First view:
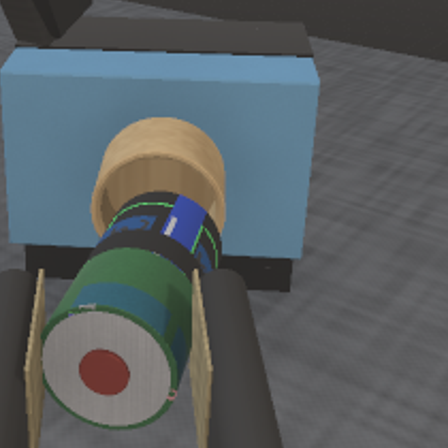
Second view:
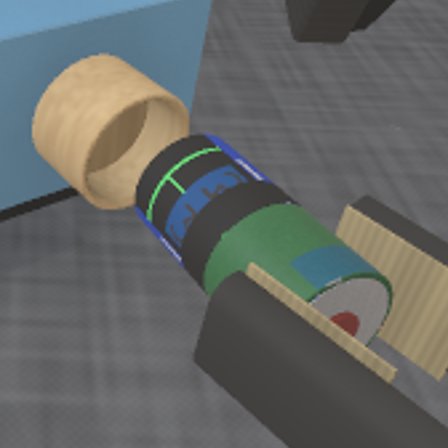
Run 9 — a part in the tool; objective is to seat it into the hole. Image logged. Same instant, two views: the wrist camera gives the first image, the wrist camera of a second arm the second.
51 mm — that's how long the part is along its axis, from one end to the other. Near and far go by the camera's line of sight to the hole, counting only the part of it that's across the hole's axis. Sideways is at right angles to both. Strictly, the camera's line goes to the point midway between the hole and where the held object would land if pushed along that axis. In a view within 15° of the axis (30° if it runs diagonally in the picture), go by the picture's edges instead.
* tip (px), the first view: (165, 242)
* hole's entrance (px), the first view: (157, 212)
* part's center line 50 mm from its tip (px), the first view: (105, 370)
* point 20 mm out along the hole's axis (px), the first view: (151, 255)
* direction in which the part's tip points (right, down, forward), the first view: [0.26, -0.36, 0.90]
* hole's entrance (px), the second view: (137, 154)
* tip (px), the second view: (184, 182)
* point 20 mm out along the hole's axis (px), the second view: (193, 199)
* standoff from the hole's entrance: 13.8 mm
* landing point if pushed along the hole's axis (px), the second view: (146, 152)
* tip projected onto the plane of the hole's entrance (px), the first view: (168, 214)
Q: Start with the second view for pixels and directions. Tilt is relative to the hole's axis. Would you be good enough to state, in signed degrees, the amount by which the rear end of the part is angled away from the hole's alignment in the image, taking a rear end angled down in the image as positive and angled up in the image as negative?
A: +4.5°
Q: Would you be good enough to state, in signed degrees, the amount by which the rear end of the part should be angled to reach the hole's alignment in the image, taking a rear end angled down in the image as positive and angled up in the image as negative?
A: -4.5°
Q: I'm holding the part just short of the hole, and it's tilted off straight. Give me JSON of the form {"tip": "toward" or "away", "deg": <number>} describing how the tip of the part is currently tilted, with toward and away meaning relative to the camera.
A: {"tip": "away", "deg": 8.3}
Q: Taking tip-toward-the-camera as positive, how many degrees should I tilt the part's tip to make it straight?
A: 8.3 degrees
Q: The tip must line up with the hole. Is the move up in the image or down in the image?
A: down
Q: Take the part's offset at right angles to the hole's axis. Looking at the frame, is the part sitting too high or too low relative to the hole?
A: Too high
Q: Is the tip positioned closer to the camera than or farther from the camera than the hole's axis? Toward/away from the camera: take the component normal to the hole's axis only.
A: farther
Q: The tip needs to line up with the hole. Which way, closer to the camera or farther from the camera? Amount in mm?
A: closer, 2.0 mm
